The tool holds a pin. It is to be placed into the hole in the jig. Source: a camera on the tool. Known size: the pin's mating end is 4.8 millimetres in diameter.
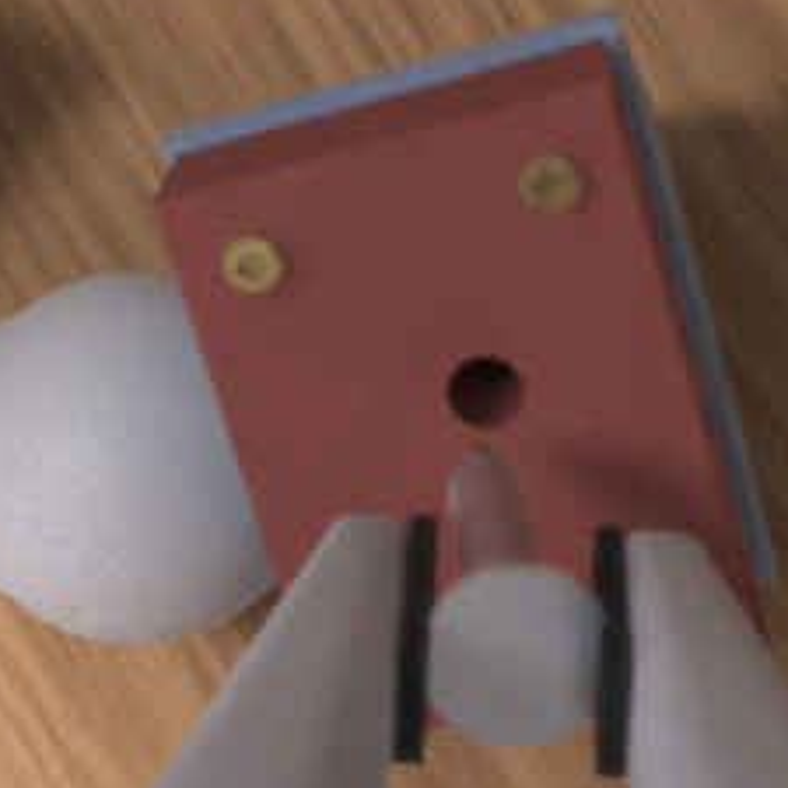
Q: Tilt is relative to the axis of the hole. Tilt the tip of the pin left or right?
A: Right
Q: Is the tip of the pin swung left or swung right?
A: It's swung left.
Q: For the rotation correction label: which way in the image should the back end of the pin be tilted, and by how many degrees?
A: Left, 5°
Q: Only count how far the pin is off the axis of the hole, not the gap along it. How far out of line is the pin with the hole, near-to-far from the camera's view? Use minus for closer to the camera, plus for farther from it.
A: +1.2 mm
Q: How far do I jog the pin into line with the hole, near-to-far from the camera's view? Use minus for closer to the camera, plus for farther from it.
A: -1.2 mm
